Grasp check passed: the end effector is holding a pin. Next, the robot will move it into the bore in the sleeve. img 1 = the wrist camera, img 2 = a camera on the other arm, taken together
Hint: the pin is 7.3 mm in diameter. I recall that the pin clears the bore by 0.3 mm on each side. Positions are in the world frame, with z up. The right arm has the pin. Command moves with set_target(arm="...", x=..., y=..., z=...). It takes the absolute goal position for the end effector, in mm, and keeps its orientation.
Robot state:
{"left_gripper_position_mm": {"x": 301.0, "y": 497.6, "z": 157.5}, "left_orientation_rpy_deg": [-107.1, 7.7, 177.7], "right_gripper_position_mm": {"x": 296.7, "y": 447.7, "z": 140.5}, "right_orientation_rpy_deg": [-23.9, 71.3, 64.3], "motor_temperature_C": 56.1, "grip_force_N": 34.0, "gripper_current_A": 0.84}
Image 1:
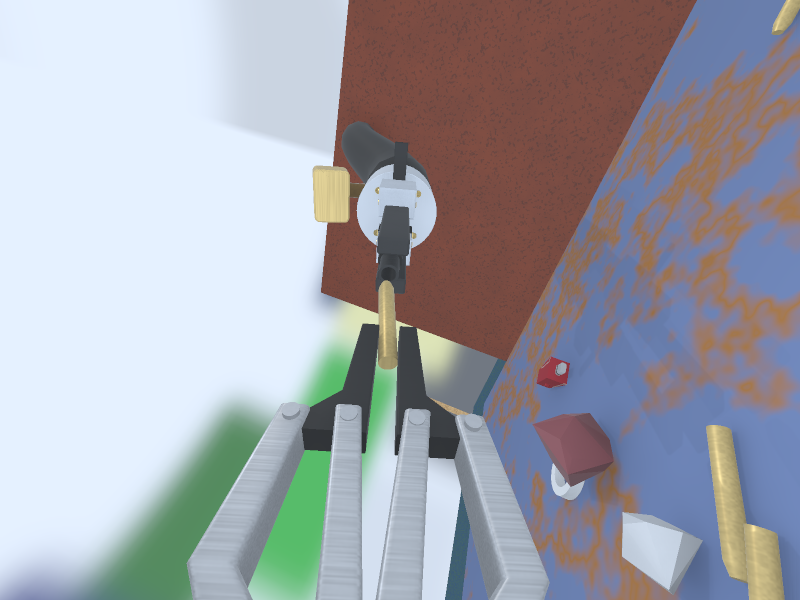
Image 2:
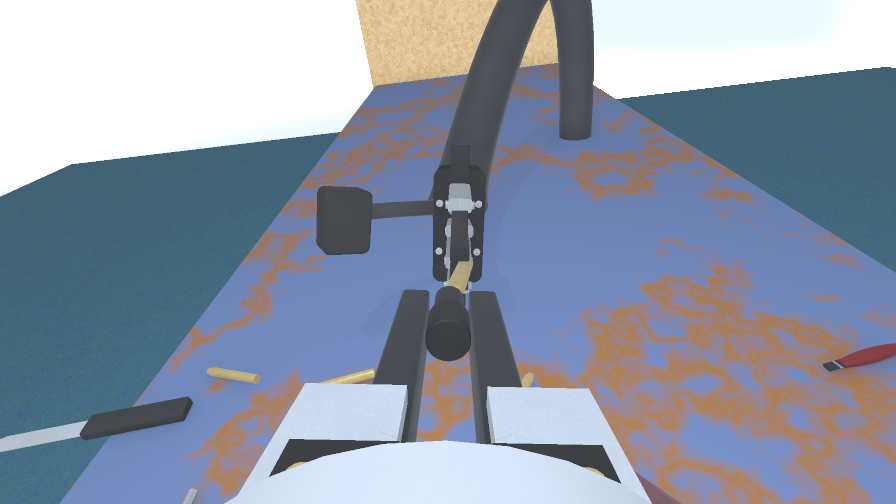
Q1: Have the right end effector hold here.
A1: set_target(arm="right", x=296.7, y=447.7, z=140.5)
